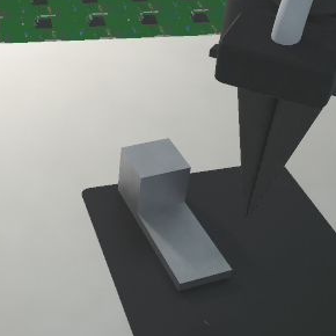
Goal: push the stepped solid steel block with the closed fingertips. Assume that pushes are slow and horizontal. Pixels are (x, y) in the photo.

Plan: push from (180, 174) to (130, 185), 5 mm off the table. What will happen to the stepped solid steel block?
It slides, and turns counterclockwise by about 35° (seen from above).
